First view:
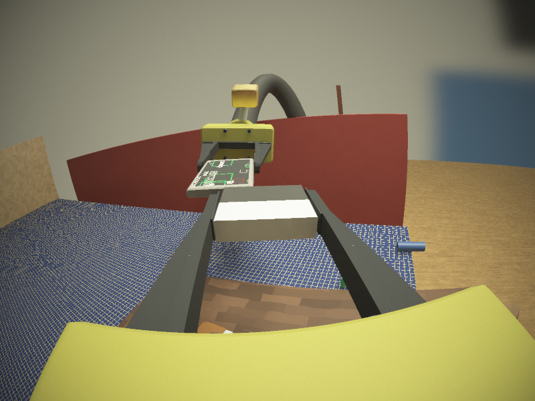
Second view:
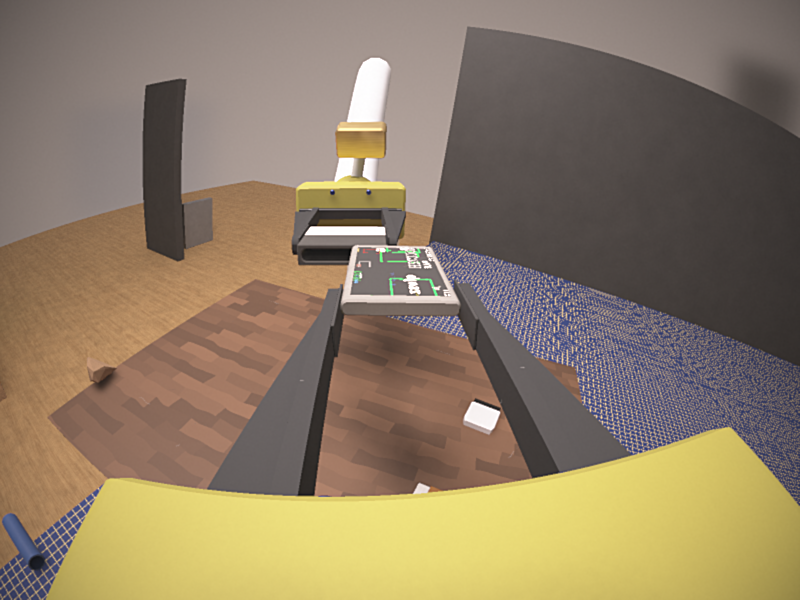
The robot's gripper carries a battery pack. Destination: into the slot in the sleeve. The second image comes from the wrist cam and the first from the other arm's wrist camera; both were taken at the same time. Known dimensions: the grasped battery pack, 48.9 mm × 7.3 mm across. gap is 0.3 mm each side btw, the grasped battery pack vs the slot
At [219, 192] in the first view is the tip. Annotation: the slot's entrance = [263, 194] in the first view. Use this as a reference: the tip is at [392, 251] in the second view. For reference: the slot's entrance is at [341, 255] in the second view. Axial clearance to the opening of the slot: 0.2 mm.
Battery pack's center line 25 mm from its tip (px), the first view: [223, 180]
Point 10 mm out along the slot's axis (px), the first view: [262, 189]
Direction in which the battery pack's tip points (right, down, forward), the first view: [0.06, 0.40, -0.91]
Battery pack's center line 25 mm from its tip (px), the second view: [394, 264]
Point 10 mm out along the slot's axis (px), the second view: [339, 260]
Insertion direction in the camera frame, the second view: [-0.08, -0.41, 0.91]
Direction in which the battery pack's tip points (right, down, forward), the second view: [-0.08, -0.41, 0.91]
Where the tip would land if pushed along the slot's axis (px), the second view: [392, 251]
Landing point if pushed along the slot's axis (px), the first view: [218, 192]
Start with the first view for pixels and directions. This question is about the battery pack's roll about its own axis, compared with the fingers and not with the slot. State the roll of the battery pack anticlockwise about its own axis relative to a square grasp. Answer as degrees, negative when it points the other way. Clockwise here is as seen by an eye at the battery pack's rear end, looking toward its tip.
-4
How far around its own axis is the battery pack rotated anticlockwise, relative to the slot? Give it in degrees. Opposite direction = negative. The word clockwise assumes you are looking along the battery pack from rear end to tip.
0
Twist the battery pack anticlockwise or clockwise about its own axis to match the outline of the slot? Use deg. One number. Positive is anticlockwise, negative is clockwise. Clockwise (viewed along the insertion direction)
0
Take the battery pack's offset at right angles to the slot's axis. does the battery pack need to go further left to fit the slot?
no
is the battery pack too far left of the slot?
yes
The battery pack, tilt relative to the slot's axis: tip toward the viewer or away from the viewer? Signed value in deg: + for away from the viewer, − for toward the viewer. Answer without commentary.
0
